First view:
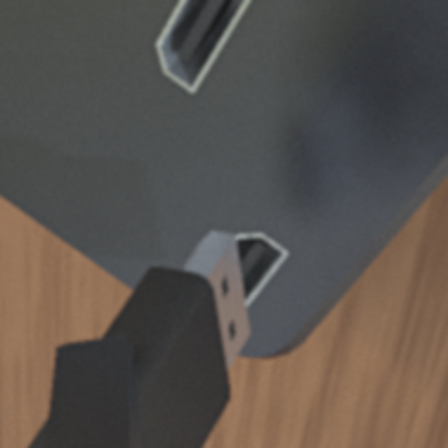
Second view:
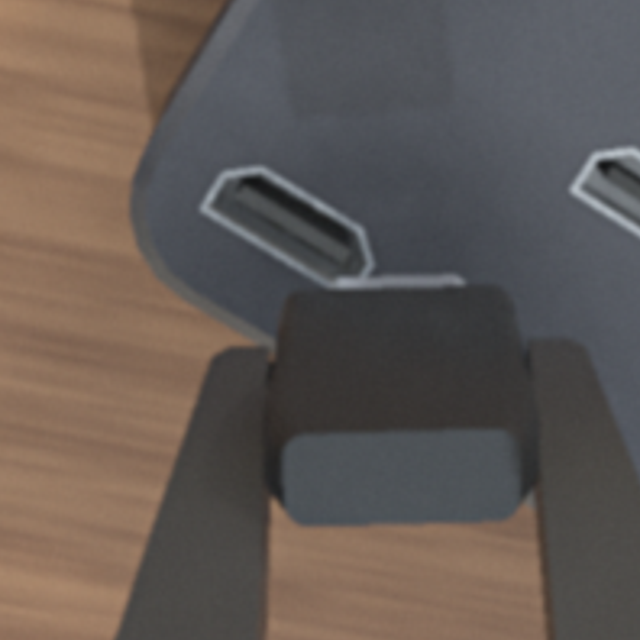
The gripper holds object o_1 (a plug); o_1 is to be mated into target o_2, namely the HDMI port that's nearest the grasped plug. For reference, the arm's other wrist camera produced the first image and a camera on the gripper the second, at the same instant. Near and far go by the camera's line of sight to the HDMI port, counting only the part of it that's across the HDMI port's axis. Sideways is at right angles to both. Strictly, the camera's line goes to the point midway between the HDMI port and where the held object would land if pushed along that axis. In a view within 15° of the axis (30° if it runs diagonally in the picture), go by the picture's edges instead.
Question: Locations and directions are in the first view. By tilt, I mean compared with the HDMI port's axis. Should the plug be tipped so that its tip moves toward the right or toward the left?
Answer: Its tip should move toward the right.
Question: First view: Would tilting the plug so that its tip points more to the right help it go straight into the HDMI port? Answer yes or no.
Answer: yes
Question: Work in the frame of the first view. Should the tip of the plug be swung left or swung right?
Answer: It should be swung right.
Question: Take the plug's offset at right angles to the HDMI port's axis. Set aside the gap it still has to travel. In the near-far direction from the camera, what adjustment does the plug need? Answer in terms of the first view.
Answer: Move it farther from the camera.
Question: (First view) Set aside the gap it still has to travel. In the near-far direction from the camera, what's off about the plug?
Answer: It's too near the camera.
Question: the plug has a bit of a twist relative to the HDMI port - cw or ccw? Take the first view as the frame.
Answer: ccw
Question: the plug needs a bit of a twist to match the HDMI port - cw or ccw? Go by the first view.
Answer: cw
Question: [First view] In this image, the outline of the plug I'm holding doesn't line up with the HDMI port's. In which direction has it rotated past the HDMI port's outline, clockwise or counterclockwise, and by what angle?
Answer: Counterclockwise, 34.1°.
